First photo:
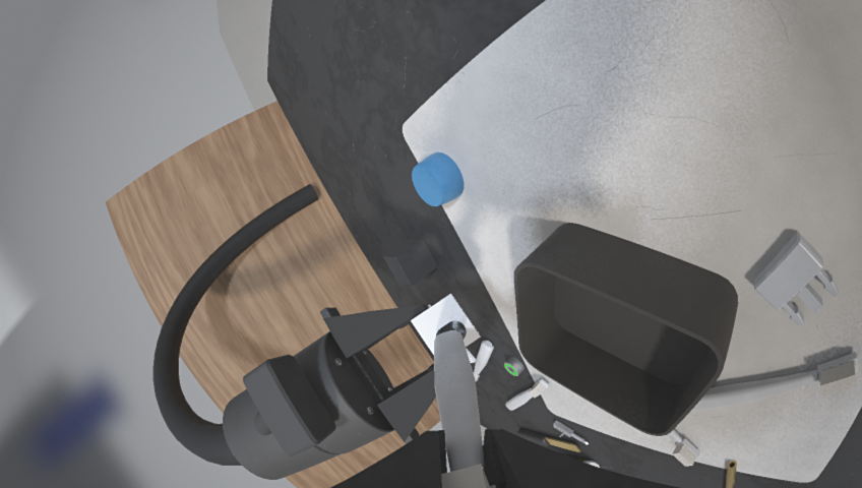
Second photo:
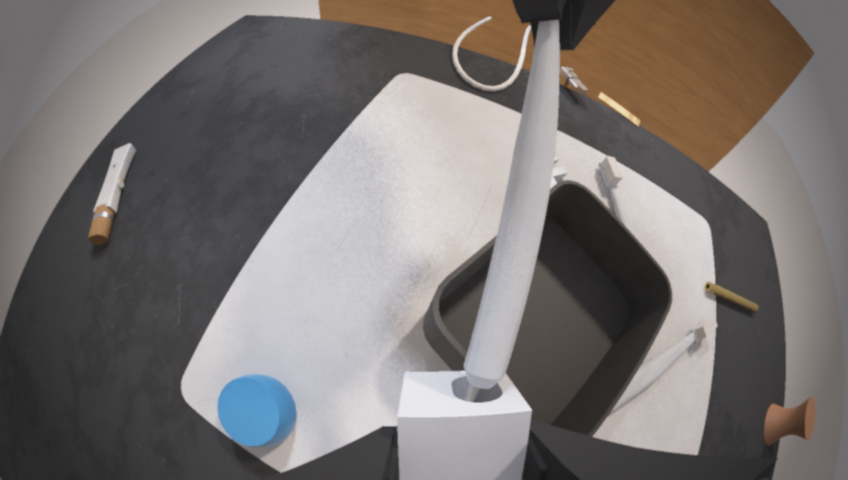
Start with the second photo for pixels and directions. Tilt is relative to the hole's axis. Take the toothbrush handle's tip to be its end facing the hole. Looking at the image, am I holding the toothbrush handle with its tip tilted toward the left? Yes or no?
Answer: Yes

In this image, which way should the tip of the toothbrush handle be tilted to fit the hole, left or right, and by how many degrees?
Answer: Right, 13 degrees

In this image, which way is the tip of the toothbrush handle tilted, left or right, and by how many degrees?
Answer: Left, 13 degrees

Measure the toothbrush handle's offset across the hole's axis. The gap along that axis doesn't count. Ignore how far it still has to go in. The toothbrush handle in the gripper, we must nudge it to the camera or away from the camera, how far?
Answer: Away from the camera, 2.2 mm.

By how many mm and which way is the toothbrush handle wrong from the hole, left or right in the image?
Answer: 1.1 mm right

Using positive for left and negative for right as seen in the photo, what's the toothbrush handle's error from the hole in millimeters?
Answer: -1.1 mm

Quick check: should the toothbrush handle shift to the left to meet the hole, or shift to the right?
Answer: It should shift to the left.

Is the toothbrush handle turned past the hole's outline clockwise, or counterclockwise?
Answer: clockwise

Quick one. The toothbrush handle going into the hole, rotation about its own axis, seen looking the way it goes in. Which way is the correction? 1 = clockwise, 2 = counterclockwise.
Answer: 2

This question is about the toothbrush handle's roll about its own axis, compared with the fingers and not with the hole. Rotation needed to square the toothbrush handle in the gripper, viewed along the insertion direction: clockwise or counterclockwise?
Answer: Clockwise

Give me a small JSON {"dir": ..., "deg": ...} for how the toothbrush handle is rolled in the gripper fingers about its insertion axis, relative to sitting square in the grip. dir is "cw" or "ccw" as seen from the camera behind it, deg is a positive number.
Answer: {"dir": "ccw", "deg": 19}
